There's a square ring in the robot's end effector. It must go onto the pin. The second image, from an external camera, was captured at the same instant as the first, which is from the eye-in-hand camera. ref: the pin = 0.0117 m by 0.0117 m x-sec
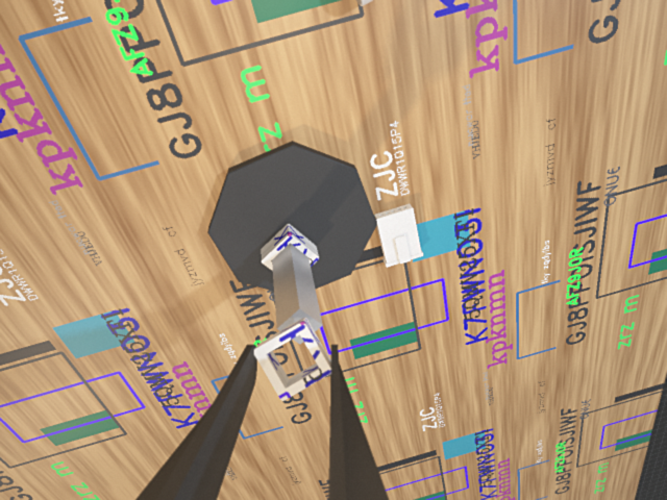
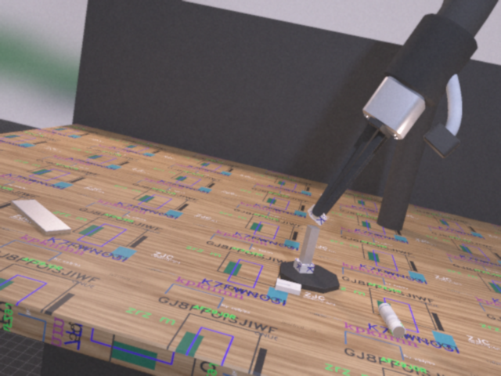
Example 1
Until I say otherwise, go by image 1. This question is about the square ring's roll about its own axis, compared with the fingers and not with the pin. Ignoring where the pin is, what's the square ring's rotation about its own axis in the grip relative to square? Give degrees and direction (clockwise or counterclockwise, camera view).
30° counterclockwise
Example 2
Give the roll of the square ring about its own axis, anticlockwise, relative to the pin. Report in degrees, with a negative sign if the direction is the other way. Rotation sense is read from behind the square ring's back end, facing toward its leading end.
-16
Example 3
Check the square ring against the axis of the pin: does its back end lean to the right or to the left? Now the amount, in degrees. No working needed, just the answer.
Left, 6 degrees
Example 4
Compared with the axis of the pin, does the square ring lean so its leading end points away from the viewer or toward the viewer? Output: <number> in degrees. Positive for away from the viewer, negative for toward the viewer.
+31
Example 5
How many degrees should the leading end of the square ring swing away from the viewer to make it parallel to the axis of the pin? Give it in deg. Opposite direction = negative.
-31
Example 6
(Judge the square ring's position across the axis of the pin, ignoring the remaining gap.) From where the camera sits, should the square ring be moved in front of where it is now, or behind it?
in front
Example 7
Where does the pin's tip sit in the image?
(299, 327)
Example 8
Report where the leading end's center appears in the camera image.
(295, 353)
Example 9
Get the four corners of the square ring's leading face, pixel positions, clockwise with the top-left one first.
(258, 343), (305, 316), (333, 363), (285, 391)
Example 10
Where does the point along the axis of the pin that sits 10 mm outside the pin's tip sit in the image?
(302, 346)
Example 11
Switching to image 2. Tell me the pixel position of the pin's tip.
(313, 226)
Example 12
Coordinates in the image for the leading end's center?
(313, 218)
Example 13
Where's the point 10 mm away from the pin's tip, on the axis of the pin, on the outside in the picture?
(315, 219)
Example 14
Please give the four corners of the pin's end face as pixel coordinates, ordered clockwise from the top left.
(307, 224), (315, 225), (320, 229), (311, 228)
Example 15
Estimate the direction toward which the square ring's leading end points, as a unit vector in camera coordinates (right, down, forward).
[-0.69, 0.68, 0.24]
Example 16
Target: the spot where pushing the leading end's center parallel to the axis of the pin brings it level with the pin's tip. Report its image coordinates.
(311, 225)
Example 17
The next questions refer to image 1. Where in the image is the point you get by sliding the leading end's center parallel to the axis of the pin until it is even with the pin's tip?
(293, 334)
